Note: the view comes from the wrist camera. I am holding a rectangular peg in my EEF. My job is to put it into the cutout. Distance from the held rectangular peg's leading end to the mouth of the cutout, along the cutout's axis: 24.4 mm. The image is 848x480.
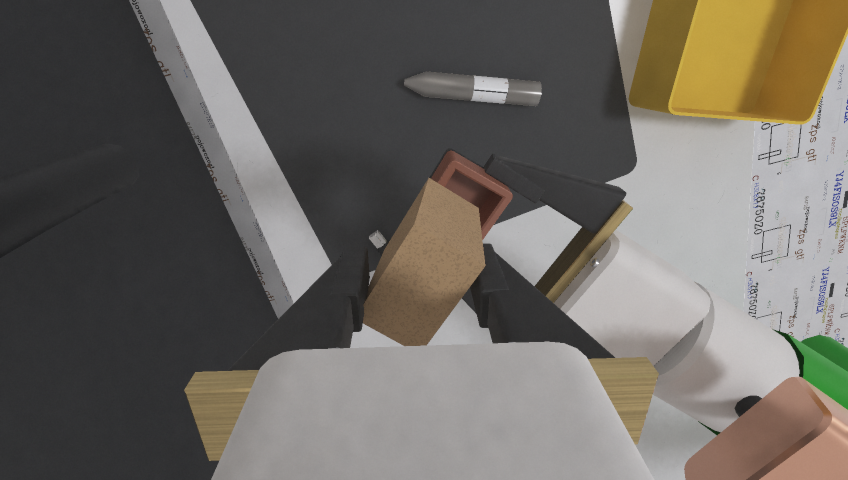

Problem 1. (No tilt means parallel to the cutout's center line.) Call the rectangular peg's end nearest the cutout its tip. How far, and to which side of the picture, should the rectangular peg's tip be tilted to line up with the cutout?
5.8° to the left

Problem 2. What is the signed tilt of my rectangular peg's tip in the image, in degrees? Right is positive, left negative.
5.8°

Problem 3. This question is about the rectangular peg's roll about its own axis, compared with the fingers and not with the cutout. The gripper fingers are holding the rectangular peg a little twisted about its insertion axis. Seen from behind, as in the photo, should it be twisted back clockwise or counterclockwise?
Counterclockwise

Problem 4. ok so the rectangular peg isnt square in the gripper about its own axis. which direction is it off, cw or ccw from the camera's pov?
cw

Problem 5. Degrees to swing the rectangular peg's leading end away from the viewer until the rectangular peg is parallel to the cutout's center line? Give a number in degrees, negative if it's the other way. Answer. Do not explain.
-5.5

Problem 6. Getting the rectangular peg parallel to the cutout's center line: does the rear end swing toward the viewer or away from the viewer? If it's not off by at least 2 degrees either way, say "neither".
away

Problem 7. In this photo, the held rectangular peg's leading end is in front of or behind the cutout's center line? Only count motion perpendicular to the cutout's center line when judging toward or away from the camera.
in front

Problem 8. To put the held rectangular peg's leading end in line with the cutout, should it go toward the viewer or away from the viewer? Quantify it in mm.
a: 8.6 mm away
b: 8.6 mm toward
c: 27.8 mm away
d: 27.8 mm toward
a

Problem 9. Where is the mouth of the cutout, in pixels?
[456, 219]

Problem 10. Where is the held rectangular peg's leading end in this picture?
[430, 229]

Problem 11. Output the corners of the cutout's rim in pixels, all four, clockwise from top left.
[455, 170], [503, 198], [457, 262], [411, 239]

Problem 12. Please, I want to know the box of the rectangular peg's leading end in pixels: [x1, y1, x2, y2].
[384, 177, 478, 276]

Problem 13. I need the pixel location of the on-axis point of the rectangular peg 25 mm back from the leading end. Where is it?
[425, 252]

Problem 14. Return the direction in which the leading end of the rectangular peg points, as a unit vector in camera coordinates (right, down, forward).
[0.08, -0.37, 0.93]

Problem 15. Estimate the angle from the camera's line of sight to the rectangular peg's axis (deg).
20.6 degrees

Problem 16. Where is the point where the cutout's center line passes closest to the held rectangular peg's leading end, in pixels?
[462, 241]

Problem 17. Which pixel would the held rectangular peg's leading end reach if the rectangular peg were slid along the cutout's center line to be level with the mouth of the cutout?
[427, 208]
